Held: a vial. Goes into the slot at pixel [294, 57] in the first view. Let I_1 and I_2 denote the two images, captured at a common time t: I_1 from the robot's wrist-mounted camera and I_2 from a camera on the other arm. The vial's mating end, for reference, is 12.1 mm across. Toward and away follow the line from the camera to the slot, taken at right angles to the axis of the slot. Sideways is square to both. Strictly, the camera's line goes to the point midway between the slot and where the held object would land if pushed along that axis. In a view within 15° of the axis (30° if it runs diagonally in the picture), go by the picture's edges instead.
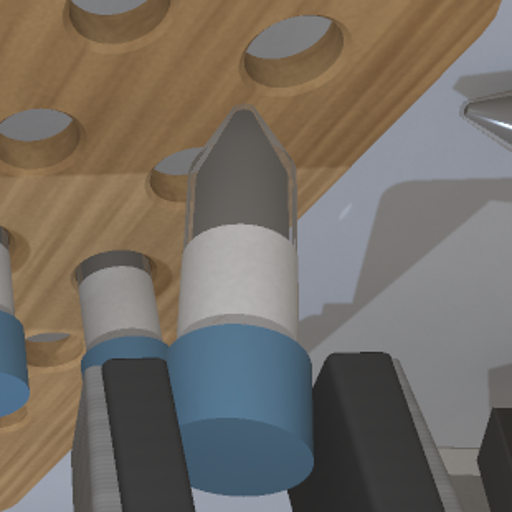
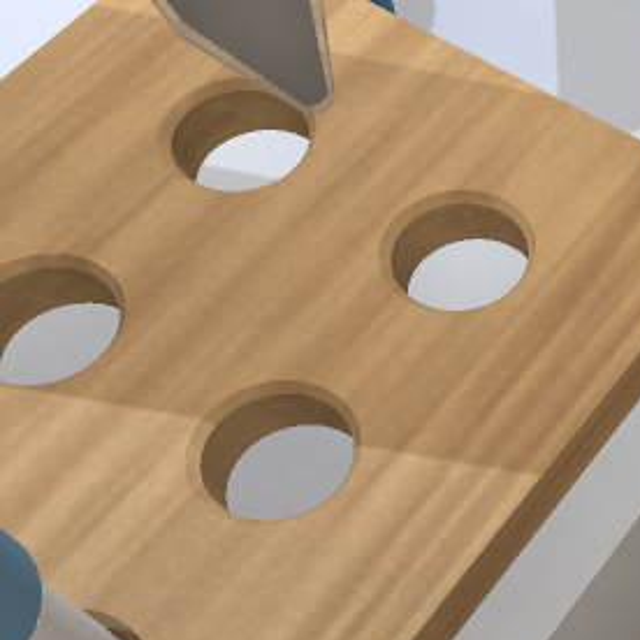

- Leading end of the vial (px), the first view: (243, 112)
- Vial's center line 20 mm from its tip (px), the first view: (240, 235)
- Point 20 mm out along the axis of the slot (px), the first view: (330, 173)
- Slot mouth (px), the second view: (458, 250)
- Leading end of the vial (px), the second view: (318, 102)
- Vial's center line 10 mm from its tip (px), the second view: (252, 5)
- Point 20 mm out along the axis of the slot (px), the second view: (397, 97)
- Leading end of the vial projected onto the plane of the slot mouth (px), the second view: (365, 201)
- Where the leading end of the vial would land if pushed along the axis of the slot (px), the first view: (224, 38)

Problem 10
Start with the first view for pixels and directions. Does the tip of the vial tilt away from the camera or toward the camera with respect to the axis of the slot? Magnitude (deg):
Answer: Away, 8 deg

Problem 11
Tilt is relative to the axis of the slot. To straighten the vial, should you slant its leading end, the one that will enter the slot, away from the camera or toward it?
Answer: toward

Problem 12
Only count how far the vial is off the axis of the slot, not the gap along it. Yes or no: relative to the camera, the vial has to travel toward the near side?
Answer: No

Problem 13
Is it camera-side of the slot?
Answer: Yes.

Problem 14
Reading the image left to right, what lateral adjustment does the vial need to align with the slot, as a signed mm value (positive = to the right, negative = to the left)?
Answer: +7.6 mm

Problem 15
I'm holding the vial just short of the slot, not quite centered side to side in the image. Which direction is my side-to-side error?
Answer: Leftward.

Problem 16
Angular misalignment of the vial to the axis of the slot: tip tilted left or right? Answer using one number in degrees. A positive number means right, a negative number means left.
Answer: 10

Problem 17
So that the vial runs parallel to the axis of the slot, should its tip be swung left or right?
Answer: Left
